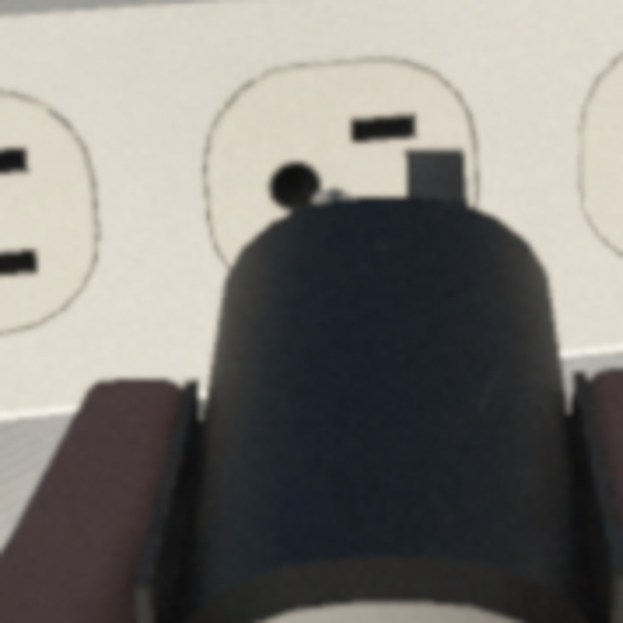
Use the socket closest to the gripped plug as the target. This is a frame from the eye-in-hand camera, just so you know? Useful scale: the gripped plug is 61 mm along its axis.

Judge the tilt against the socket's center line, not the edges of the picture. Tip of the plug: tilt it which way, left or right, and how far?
11° to the left
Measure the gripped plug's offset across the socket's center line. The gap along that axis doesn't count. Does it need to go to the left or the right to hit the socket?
left
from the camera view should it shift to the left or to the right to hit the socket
to the left
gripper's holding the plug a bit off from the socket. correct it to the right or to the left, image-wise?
to the left
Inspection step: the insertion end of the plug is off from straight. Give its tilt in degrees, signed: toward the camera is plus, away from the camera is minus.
12°
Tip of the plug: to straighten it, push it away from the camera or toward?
Away
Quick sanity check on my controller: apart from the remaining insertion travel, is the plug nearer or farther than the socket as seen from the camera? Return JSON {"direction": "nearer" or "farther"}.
{"direction": "nearer"}
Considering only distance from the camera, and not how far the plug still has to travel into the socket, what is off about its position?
It is too close to the camera
